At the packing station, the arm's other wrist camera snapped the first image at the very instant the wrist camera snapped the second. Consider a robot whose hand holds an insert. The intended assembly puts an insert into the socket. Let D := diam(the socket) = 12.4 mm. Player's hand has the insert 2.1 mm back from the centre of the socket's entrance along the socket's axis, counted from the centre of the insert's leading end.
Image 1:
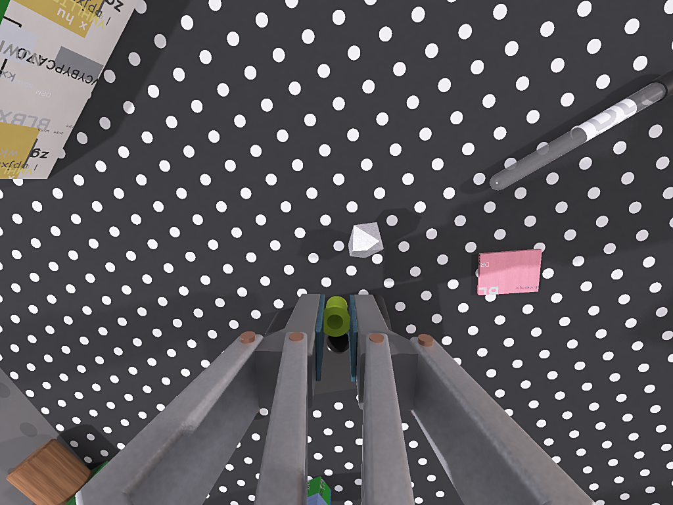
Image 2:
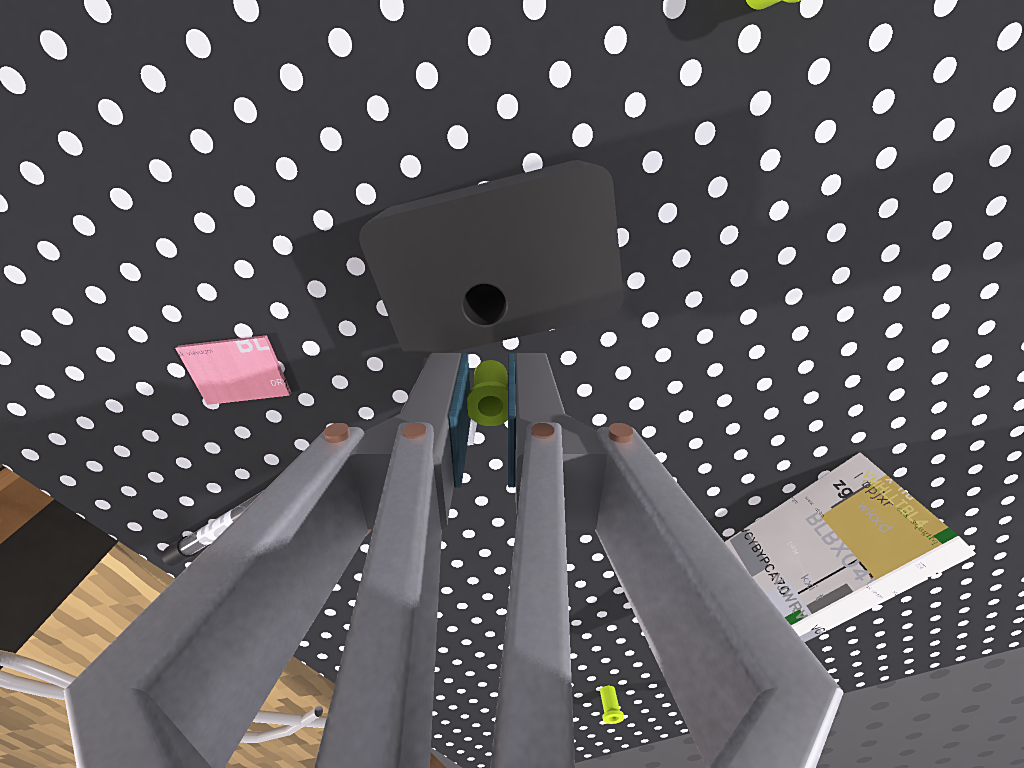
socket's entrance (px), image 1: (338, 342)
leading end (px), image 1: (336, 305)
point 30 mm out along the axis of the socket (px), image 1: (335, 383)
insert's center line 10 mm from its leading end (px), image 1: (335, 314)
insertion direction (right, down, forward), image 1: [0.05, -0.25, 0.97]
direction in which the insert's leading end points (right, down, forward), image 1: [0.05, -0.22, 0.97]
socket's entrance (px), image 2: (484, 305)
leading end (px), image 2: (490, 374)
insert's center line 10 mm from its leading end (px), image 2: (490, 392)
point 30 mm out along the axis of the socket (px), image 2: (483, 351)
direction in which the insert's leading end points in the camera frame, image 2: [-0.04, -0.53, 0.85]
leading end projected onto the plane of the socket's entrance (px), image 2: (490, 371)
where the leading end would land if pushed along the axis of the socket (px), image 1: (336, 304)
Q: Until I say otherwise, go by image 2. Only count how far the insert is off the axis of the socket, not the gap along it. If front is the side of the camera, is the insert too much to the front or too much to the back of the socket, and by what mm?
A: Too much to the back, 21 mm.
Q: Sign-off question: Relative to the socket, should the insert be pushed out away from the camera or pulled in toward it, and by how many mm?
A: In toward the camera, 21 mm
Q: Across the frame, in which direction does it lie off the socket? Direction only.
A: right
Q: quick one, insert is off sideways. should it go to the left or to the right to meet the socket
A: to the left
